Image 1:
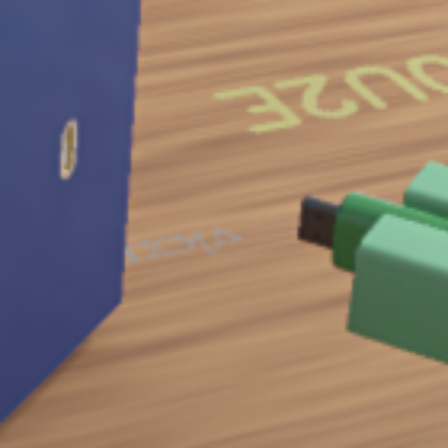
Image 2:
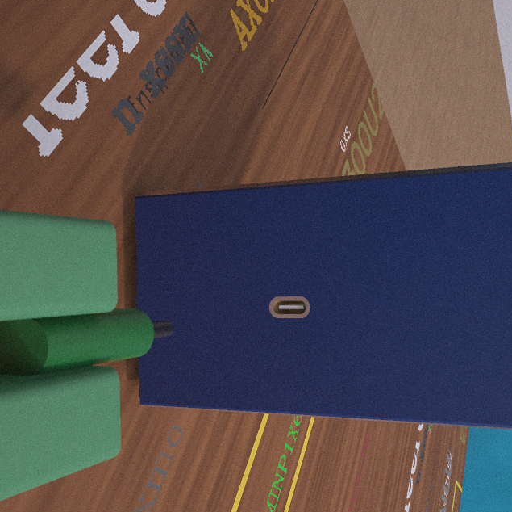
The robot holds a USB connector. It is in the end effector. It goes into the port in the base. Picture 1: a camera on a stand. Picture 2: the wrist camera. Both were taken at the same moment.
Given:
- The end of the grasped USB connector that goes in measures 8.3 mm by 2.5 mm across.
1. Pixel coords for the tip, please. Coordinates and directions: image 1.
(301, 217)
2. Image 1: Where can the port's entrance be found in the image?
(68, 149)
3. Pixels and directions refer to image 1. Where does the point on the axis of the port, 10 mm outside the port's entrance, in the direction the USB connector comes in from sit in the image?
(119, 165)
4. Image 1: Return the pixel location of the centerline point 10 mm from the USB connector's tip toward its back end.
(358, 234)
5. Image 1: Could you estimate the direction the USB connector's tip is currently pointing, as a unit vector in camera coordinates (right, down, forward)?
[-0.87, -0.28, 0.42]
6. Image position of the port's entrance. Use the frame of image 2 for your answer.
(289, 307)
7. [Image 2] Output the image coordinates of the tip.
(154, 327)
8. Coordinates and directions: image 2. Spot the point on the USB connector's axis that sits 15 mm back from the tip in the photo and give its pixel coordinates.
(75, 338)
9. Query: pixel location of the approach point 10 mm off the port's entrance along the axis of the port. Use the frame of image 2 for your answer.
(265, 310)
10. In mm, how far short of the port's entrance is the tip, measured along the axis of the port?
43.3 mm
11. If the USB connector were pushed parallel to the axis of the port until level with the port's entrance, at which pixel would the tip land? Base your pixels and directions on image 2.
(290, 310)
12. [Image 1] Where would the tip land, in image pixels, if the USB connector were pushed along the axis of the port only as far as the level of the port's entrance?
(70, 146)
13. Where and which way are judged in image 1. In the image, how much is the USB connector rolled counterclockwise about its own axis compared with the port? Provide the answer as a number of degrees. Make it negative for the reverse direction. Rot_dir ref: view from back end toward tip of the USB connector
0
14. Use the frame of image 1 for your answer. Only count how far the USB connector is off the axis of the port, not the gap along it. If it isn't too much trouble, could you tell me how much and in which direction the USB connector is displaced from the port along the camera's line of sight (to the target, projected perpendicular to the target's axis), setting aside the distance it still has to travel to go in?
0.6 mm away from the camera
